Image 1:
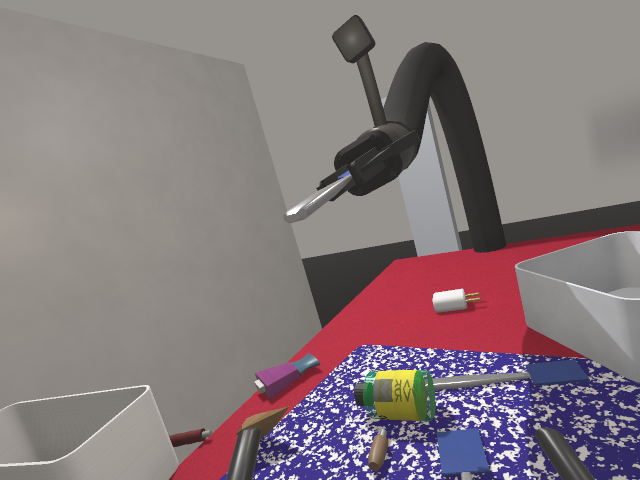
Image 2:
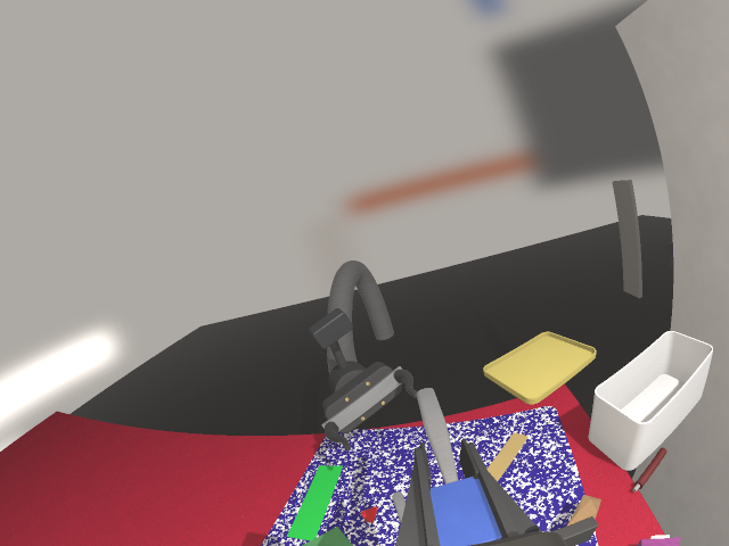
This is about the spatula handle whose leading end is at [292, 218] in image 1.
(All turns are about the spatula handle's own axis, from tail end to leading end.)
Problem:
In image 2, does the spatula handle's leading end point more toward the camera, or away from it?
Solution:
away
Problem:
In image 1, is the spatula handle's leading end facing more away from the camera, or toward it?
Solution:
toward
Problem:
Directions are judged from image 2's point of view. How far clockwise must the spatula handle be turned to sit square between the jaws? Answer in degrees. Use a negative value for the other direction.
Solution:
13.0
